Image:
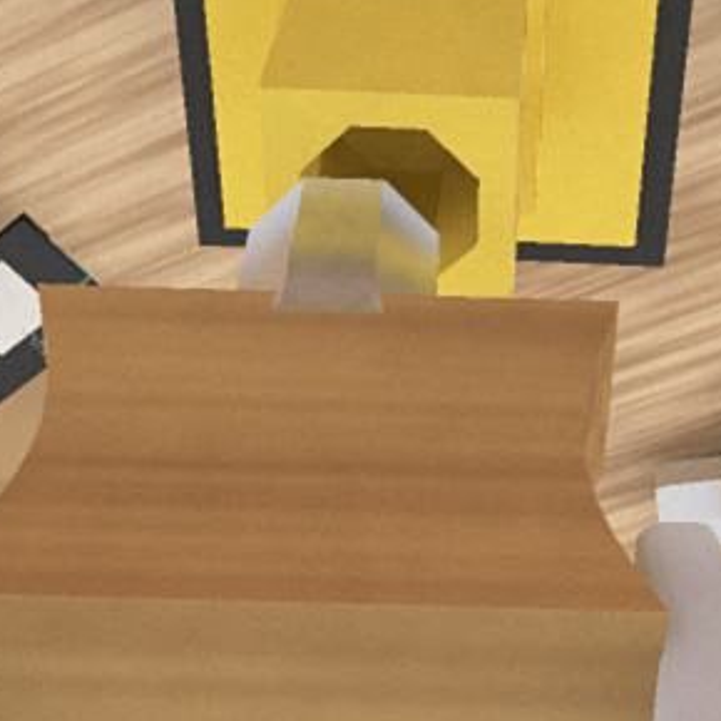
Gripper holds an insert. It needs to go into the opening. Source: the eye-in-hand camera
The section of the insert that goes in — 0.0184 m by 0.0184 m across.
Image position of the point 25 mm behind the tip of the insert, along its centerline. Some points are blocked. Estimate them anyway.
(330, 380)
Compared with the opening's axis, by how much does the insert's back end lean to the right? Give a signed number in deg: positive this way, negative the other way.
2
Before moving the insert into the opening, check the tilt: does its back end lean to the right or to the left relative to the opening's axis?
right
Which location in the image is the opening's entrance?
(389, 208)
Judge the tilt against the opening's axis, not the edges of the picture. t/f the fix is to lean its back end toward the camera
false
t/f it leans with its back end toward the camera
true
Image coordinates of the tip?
(346, 256)
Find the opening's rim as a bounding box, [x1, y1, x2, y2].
[300, 126, 479, 285]
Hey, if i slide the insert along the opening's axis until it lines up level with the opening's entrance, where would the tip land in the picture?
(363, 174)
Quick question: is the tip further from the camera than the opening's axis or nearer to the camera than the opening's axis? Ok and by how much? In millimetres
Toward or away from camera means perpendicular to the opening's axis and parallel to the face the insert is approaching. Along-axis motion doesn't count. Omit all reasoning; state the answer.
nearer, 3.4 mm
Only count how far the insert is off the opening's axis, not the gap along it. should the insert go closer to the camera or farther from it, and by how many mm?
farther from the camera, 3.4 mm
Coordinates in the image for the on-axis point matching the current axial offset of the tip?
(374, 292)
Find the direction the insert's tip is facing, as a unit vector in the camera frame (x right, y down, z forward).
[0.00, -0.59, 0.81]
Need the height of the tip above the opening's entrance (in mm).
16.3 mm
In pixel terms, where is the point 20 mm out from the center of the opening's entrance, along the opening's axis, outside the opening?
(370, 312)
